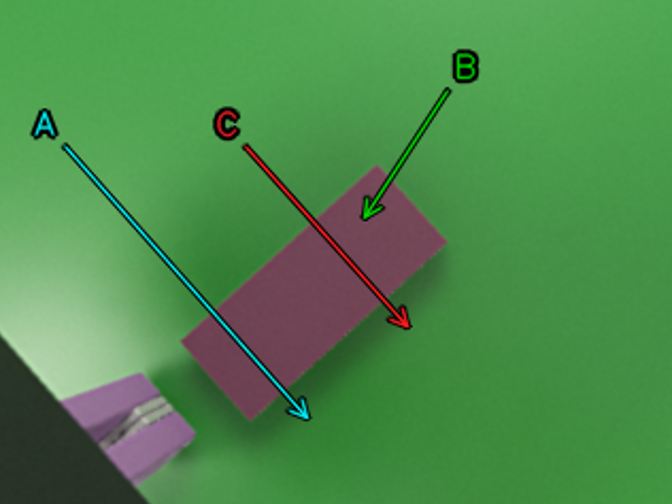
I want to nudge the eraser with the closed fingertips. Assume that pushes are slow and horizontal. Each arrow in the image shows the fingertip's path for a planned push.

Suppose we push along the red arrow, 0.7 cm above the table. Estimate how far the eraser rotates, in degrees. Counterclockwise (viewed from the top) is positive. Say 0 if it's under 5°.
-59
